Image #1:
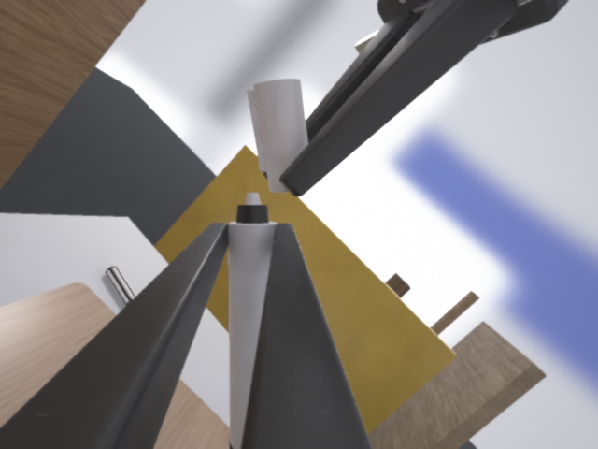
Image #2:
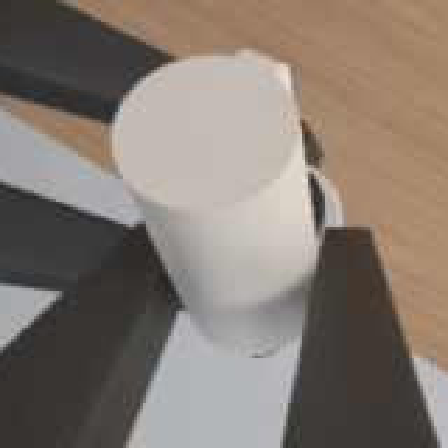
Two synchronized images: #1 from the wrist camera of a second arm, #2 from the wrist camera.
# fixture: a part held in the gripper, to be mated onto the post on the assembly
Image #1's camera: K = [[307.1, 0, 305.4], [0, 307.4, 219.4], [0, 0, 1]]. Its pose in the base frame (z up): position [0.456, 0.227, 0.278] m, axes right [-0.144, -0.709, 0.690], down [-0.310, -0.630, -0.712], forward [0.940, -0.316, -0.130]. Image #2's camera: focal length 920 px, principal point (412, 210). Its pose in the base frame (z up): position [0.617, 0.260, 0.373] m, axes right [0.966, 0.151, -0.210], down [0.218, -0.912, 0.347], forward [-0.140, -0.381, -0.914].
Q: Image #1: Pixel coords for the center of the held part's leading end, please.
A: (291, 187)
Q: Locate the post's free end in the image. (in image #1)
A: (252, 192)
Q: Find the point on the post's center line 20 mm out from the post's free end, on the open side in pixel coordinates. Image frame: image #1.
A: (252, 143)
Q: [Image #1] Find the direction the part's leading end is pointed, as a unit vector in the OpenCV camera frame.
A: [0.12, 0.95, 0.28]
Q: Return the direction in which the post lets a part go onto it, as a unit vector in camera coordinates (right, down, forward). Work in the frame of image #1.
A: [-0.01, 1.00, 0.05]
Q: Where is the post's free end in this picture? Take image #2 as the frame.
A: (286, 192)
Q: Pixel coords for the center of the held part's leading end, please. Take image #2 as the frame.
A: (255, 293)
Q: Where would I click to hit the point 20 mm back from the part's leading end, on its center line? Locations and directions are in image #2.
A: (234, 225)
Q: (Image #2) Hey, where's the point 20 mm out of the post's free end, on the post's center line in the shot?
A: (297, 144)
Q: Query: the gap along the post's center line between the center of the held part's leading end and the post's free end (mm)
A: 2
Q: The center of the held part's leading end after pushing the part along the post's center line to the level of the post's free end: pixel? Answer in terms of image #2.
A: (254, 296)
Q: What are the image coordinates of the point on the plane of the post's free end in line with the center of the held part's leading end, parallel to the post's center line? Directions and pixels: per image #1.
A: (291, 193)
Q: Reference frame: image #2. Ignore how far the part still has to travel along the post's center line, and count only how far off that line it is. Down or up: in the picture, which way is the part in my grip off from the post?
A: down
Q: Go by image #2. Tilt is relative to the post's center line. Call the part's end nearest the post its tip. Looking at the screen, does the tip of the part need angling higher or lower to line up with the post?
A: Higher
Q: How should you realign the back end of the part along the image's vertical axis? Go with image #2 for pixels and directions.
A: Tilt it down
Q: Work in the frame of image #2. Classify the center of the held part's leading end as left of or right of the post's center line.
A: left
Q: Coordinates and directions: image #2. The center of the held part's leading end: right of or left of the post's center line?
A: left
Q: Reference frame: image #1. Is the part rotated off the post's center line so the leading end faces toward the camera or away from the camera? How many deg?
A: 13° away
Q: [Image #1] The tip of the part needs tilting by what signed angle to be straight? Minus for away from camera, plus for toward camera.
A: +13°
